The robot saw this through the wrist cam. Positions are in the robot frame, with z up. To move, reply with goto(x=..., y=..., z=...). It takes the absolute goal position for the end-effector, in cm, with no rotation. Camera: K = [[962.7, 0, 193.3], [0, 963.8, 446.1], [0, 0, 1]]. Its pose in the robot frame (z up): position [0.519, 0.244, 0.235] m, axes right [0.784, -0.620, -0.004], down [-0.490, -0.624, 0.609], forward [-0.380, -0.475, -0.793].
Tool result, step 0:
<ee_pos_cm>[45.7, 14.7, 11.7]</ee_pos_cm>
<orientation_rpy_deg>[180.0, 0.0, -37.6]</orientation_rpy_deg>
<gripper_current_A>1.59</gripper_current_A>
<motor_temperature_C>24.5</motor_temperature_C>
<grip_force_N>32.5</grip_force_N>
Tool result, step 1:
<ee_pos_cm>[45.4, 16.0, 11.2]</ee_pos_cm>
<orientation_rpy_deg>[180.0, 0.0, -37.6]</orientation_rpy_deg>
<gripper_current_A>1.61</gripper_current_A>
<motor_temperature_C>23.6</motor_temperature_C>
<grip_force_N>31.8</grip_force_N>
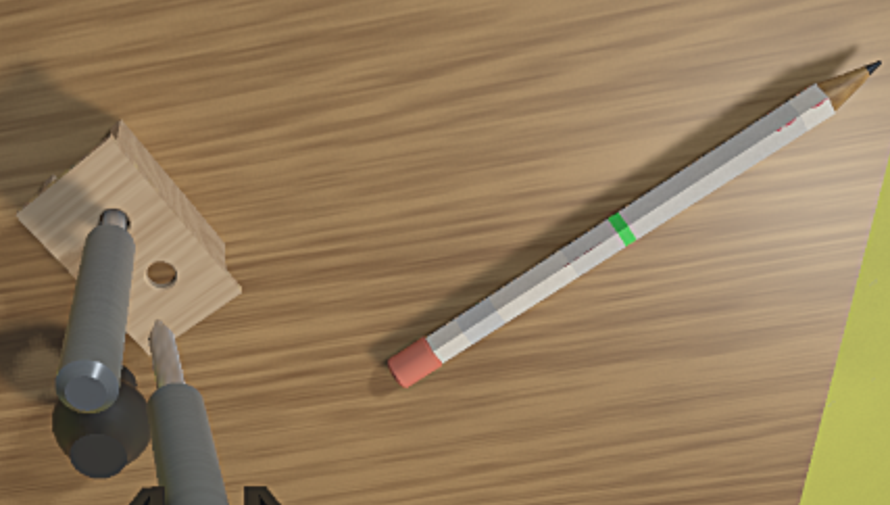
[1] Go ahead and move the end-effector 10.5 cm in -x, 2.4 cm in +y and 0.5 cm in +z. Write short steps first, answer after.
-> Now at [45.4, 16.0, 11.2]
Move by [-10.5, 2.4, 0.5]
x: 45.4 - 10.5 = 34.9
y: 16.0 + 2.4 = 18.4
z: 11.2 + 0.5 = 11.7
Answer: goto(x=34.9, y=18.4, z=11.7)

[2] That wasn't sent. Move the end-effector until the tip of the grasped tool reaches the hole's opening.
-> goto(x=45.5, y=16.1, z=9.3)

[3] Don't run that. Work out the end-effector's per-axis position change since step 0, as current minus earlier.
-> [-0.3, 1.3, -0.5]
